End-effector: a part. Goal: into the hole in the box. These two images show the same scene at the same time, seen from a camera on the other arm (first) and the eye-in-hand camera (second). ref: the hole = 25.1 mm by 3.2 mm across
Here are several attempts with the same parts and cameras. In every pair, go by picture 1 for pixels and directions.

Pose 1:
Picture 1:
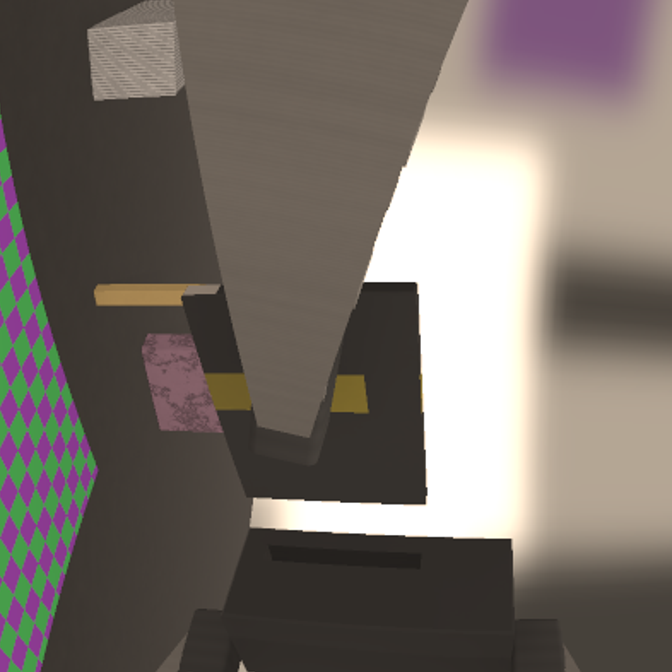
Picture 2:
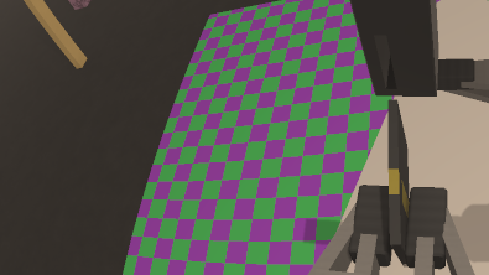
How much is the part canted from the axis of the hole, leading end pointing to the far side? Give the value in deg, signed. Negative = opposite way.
5.1
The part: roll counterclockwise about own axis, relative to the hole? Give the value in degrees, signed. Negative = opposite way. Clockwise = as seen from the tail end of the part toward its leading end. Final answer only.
0.0
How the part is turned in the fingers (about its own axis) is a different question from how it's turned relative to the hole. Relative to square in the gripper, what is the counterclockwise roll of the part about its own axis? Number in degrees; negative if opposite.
0.0
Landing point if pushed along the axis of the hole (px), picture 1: [350, 583]
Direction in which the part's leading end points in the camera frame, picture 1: [0.02, 0.72, 0.69]

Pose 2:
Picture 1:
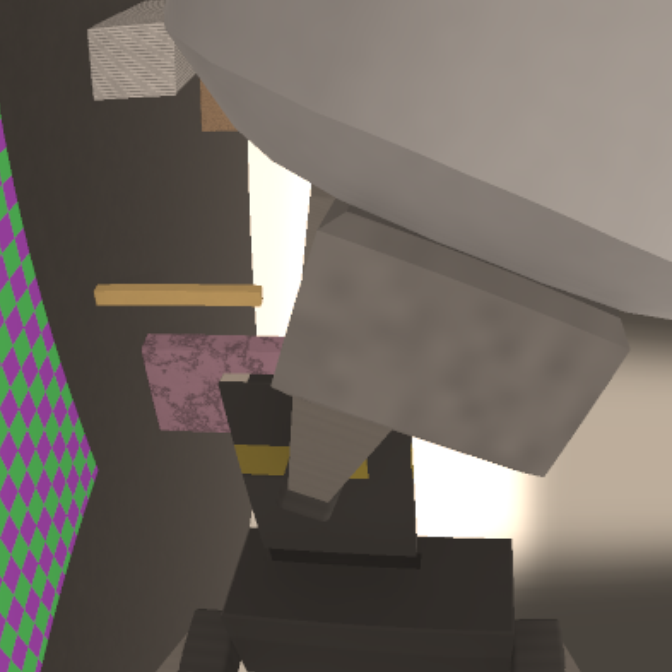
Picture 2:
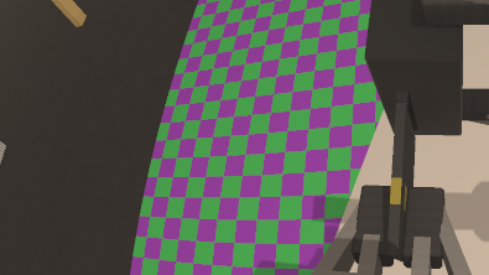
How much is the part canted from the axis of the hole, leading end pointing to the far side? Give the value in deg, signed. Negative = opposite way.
0.0
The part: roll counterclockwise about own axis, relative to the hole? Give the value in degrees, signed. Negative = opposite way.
0.0
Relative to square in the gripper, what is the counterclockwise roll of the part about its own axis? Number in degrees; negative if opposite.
0.0
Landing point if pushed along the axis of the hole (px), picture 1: [341, 557]
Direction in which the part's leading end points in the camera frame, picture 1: [0.01, 0.78, 0.62]

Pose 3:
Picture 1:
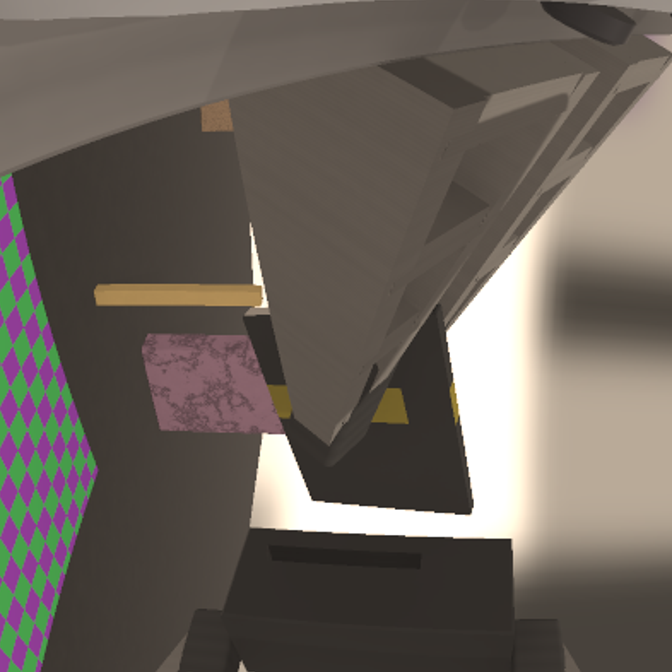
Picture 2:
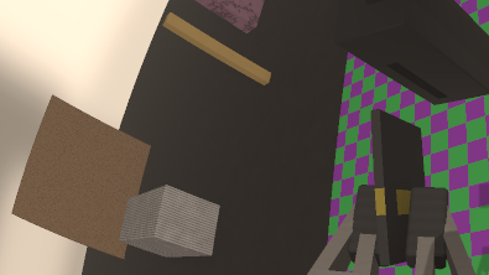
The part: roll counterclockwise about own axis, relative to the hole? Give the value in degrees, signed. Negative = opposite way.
-10.7
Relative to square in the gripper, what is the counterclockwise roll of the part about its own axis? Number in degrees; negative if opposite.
16.2
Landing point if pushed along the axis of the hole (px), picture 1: [395, 559]
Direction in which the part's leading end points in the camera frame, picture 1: [0.15, 0.77, 0.63]

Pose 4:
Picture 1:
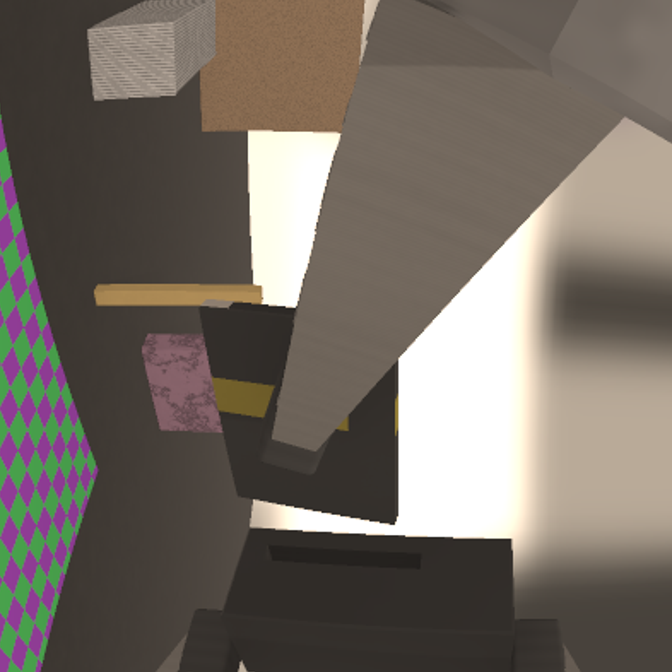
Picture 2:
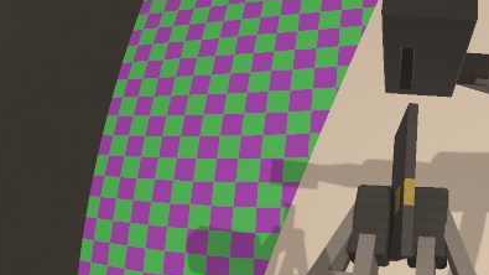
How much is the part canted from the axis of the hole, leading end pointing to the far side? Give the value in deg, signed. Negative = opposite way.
0.9
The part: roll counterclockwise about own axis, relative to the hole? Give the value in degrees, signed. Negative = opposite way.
-7.1
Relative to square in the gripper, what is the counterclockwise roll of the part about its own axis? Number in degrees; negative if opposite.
-14.3
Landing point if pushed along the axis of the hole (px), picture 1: [326, 558]
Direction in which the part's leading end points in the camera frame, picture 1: [-0.04, 0.78, 0.62]

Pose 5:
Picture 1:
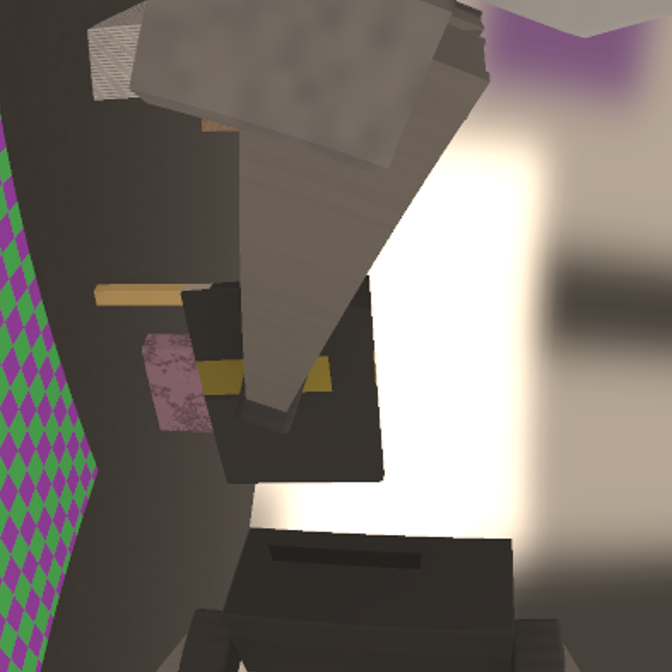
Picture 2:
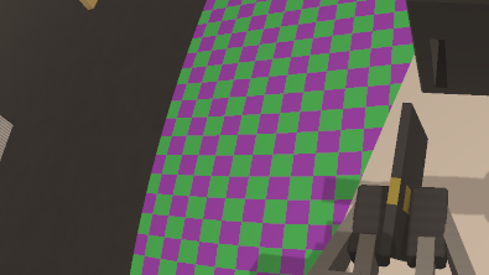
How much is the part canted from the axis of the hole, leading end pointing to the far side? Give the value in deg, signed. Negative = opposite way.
-2.8
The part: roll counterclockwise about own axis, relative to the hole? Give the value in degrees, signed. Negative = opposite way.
4.6
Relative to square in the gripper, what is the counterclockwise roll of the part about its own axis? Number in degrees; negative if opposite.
4.6
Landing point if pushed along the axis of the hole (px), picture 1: [316, 533]
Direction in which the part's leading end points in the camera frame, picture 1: [0.01, 0.81, 0.58]

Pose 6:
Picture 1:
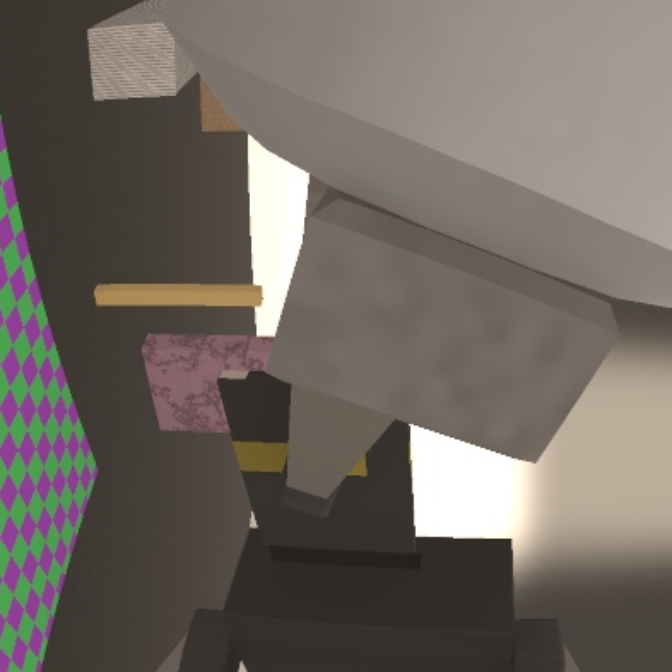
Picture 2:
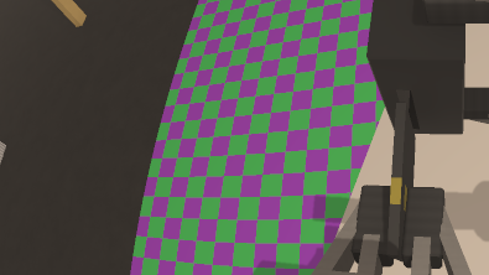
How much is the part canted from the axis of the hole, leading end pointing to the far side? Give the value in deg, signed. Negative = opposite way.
0.0
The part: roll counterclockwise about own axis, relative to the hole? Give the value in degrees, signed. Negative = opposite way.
0.0
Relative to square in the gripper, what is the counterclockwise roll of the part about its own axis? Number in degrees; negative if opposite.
0.0
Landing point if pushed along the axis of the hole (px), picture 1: [340, 555]
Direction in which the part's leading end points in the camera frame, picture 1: [0.01, 0.78, 0.62]
